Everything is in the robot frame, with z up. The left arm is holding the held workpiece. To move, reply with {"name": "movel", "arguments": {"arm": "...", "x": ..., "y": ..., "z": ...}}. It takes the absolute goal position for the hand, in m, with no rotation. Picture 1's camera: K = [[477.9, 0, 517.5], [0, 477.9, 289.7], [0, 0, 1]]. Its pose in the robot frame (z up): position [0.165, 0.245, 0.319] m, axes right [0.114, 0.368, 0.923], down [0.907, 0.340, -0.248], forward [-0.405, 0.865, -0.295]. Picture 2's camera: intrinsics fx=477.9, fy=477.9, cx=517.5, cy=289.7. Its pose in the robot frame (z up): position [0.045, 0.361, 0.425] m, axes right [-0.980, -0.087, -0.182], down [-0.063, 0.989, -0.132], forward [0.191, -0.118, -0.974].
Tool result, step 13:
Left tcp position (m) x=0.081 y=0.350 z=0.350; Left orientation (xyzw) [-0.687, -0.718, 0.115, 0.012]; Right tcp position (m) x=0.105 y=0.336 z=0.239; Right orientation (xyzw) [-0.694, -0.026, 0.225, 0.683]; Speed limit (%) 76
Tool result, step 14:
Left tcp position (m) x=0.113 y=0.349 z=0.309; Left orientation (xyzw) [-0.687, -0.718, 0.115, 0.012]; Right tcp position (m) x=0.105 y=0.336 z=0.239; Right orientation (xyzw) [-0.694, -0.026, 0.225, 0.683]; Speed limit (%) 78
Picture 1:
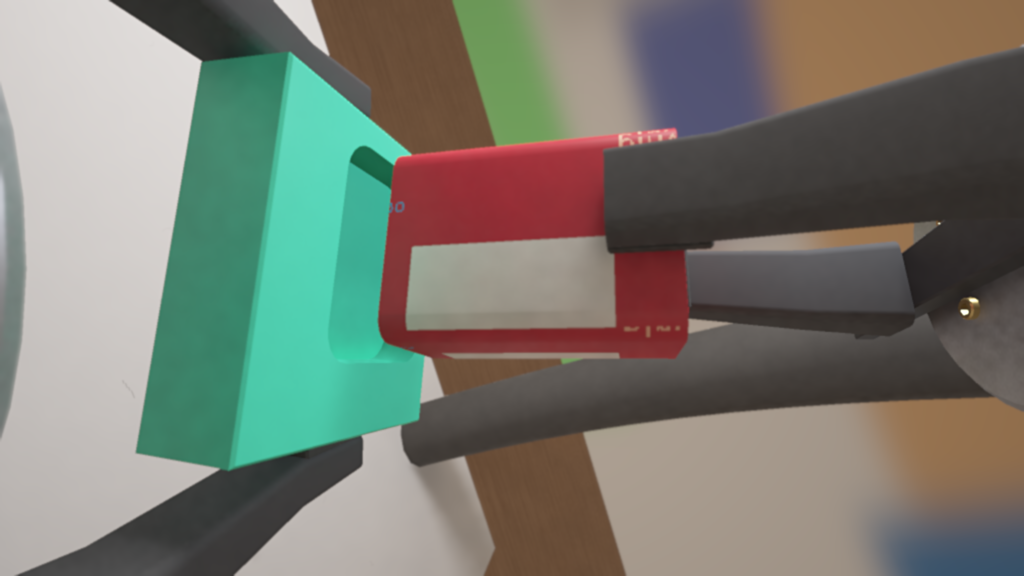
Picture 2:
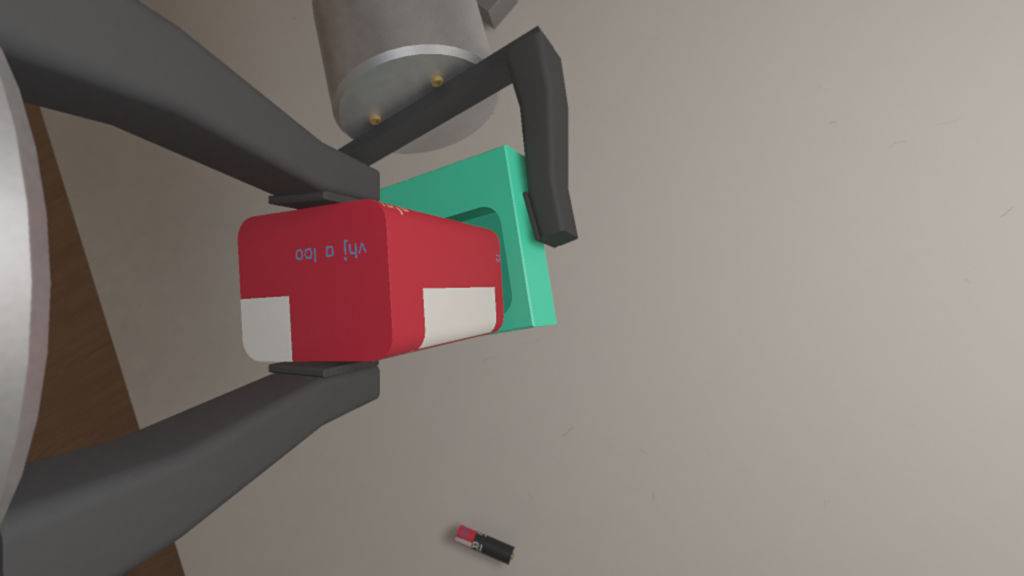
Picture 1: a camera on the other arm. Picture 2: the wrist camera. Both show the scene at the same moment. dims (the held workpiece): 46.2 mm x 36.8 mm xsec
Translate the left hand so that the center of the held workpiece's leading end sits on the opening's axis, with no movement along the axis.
{"name": "movel", "arguments": {"arm": "left", "x": 0.115, "y": 0.344, "z": 0.309}}
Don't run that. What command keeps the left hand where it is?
{"name": "movel", "arguments": {"arm": "left", "x": 0.113, "y": 0.349, "z": 0.309}}
